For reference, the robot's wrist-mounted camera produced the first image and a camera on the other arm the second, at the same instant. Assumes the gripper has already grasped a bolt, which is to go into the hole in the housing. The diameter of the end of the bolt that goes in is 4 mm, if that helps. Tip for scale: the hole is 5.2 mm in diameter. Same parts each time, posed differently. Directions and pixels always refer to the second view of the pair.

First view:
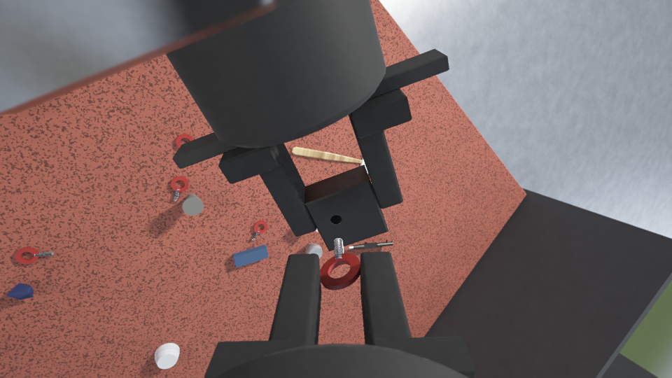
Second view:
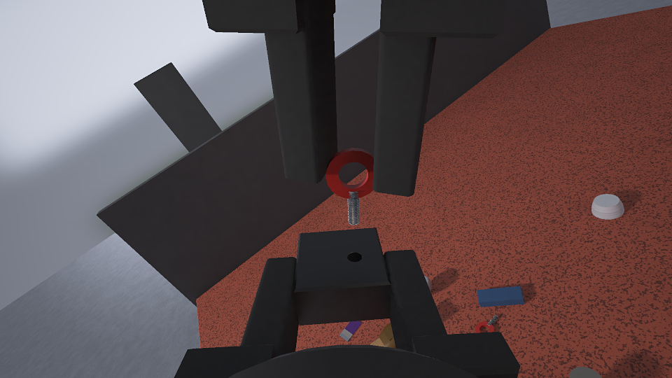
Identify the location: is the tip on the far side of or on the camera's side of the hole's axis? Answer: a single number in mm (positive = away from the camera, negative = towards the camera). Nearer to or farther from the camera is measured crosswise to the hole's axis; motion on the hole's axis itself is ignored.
1.2
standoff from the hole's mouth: 14.4 mm

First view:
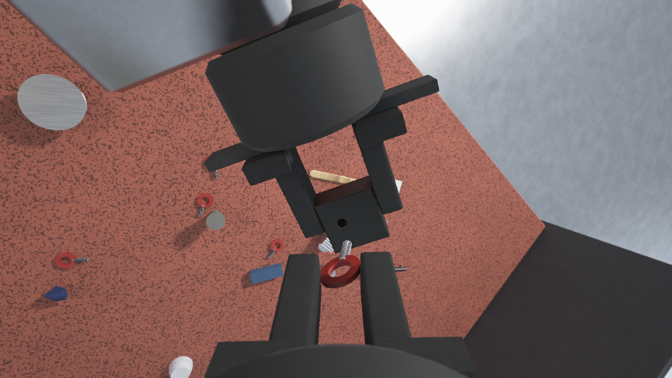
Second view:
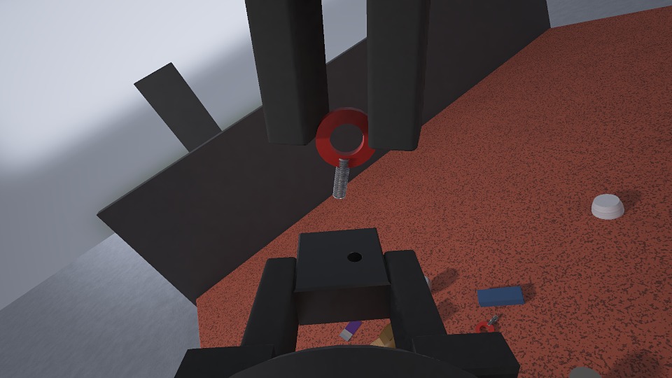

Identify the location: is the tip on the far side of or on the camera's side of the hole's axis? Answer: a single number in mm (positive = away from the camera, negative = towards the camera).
-5.2
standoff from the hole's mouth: 28.8 mm

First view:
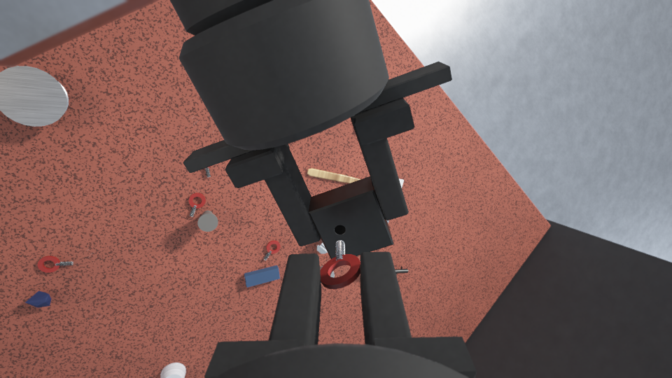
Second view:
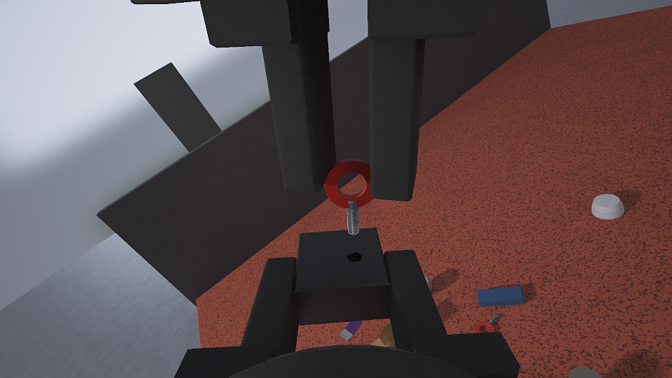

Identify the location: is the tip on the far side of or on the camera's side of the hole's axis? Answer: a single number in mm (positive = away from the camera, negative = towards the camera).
0.0
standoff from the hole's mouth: 11.2 mm

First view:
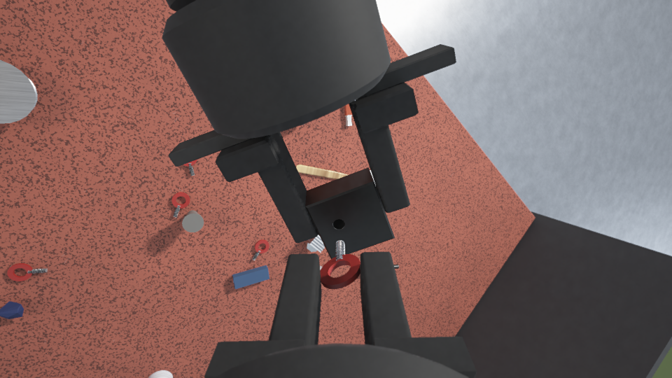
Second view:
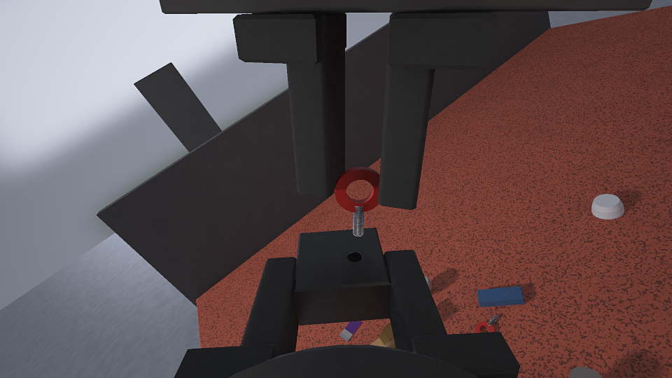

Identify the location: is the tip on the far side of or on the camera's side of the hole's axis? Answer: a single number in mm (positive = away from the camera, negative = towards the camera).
6.1
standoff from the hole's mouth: 5.6 mm

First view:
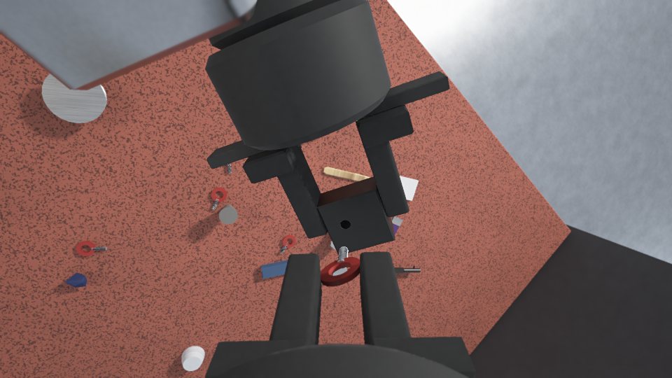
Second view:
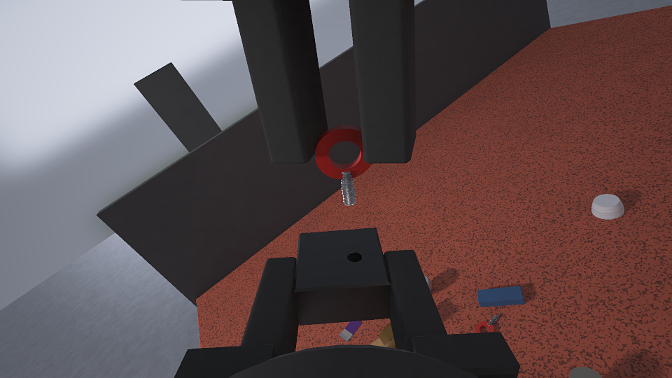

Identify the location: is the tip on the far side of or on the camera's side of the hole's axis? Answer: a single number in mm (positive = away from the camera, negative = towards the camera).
-1.0
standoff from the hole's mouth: 23.8 mm

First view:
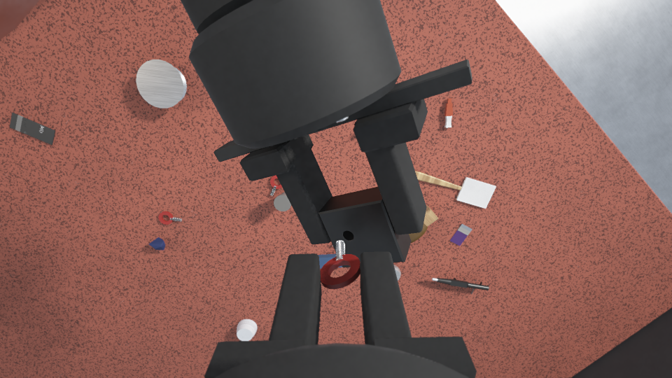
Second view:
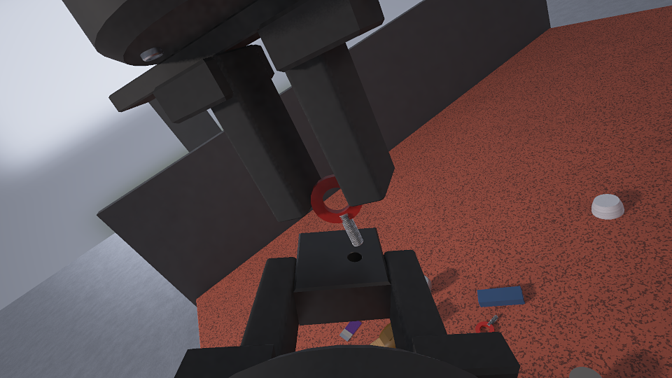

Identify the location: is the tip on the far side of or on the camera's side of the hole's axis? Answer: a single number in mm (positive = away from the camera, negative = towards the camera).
-0.2
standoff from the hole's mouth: 6.4 mm
